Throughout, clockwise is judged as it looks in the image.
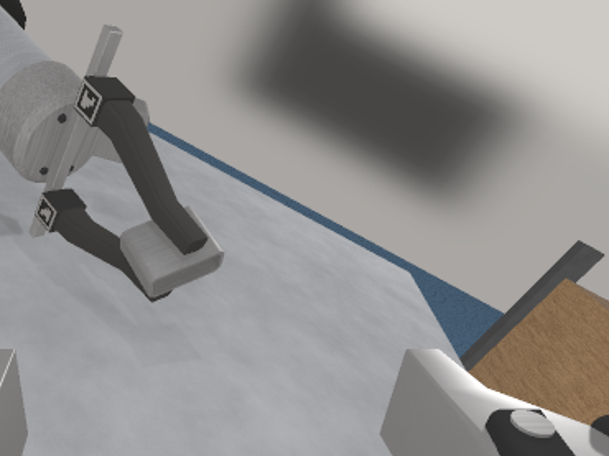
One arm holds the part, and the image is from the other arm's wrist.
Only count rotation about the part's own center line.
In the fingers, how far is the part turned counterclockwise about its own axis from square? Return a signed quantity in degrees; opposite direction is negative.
27

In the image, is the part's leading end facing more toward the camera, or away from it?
toward
